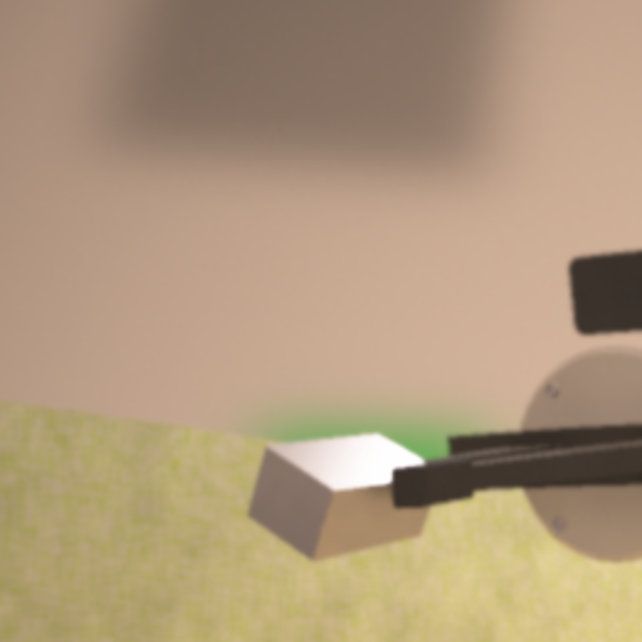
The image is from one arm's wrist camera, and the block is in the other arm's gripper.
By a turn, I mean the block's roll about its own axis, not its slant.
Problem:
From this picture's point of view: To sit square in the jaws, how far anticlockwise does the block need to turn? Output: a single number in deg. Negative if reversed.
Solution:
28.6
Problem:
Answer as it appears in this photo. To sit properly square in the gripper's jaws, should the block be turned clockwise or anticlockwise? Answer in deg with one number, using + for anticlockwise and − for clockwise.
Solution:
28.6
